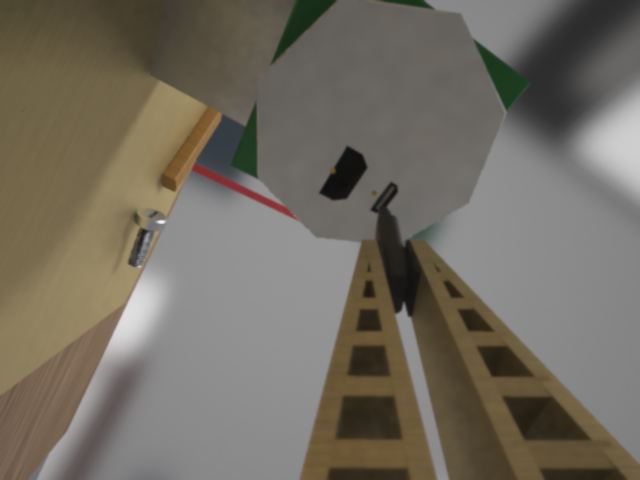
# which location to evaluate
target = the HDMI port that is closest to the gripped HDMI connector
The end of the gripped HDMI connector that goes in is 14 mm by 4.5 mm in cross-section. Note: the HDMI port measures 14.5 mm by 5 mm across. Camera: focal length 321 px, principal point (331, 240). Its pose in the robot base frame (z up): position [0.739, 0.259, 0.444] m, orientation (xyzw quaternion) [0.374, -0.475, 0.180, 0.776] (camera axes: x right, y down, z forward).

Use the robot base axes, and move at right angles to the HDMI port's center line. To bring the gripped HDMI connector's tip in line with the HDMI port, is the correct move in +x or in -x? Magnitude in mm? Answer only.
3.9 mm +x
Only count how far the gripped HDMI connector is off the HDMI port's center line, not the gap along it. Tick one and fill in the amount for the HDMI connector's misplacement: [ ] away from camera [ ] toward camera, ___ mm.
Away from camera, 2.7 mm
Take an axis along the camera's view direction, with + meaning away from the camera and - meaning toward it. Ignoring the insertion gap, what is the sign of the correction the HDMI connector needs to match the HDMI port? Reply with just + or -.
-
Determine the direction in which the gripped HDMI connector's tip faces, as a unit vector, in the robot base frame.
[-0.08, -1.00, 0.00]
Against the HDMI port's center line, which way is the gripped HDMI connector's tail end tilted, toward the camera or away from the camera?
Away
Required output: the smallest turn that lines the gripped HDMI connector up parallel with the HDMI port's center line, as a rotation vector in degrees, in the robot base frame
[0, 0, -3]
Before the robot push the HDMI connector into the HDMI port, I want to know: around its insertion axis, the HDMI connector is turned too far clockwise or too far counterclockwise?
Too far counterclockwise
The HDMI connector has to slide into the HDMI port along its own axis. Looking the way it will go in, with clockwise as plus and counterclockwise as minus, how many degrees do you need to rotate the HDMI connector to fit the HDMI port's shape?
+29.1°
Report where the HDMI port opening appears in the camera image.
(385, 199)
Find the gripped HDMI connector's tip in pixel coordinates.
(383, 222)
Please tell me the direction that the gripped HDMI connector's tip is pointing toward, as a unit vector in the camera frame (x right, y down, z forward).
[0.04, -0.61, 0.79]
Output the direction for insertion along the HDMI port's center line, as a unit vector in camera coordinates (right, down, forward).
[0.02, -0.57, 0.82]
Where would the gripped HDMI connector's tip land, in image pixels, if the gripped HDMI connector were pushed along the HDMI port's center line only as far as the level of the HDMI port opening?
(379, 206)
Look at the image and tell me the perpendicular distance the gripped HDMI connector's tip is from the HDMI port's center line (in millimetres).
3.9
